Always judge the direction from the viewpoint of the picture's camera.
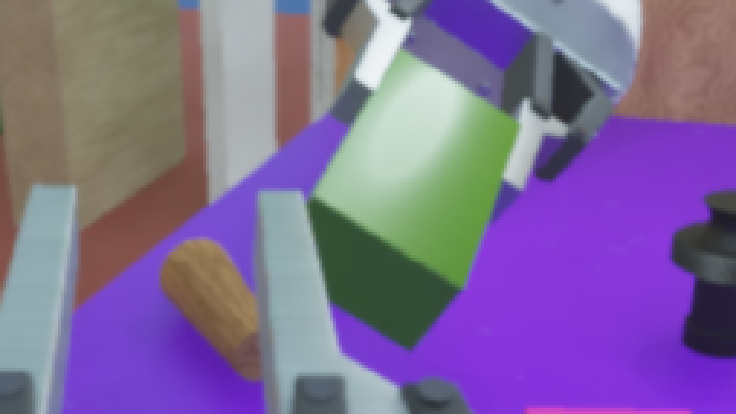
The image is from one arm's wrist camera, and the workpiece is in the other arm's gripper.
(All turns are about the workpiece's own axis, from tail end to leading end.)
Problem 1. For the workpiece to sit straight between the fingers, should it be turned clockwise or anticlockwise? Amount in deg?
Clockwise, 3 degrees
